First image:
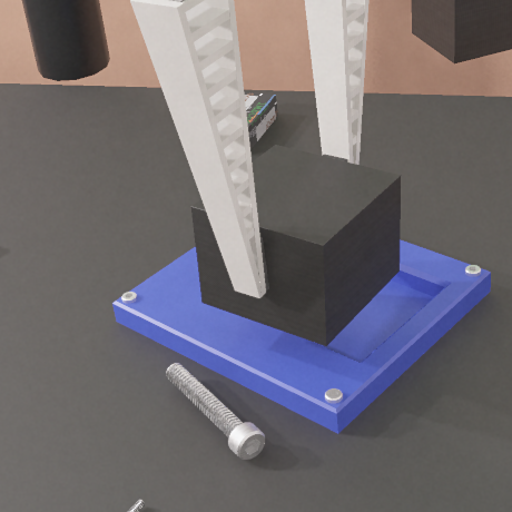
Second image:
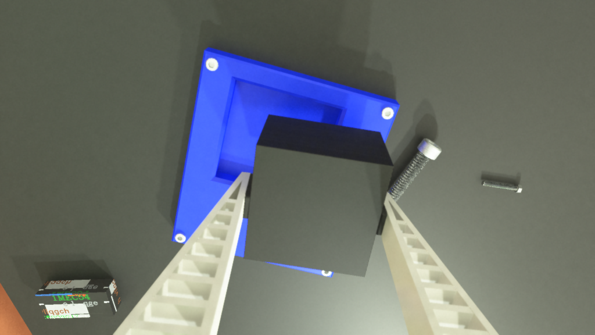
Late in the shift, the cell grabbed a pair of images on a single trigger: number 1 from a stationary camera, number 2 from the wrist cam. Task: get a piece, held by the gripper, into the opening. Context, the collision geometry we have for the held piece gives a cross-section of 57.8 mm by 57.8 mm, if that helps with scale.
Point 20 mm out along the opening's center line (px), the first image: (342, 256)
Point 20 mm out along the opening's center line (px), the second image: (273, 160)
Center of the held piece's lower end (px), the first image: (301, 287)
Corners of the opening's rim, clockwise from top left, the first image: (245, 307), (332, 241), (445, 283), (359, 358)

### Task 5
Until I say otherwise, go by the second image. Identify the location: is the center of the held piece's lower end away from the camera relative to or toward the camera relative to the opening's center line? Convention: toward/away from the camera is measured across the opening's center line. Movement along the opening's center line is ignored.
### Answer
Away

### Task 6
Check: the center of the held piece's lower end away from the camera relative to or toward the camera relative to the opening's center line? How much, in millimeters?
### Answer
7.5 mm away
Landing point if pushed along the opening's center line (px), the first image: (305, 322)
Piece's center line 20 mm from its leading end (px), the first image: (299, 245)
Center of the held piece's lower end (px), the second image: (315, 173)
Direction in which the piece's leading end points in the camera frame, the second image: [0.05, -0.41, 0.91]
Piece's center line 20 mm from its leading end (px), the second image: (314, 190)

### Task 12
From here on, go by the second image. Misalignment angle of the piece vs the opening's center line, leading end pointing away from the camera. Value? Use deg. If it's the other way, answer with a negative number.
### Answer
1

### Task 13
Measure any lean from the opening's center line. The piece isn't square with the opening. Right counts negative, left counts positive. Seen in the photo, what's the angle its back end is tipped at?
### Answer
2°
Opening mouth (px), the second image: (276, 145)
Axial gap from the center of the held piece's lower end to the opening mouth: 17.8 mm
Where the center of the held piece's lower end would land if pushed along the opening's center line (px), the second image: (314, 160)

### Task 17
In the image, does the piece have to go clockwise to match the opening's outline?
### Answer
Yes.

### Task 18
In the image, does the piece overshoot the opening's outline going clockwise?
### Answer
No.
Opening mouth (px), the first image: (345, 295)
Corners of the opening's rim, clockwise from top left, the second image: (234, 80), (343, 110), (312, 202), (214, 178)

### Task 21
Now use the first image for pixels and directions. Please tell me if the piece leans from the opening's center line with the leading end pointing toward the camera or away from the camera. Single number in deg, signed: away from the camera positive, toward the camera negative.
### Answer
-1
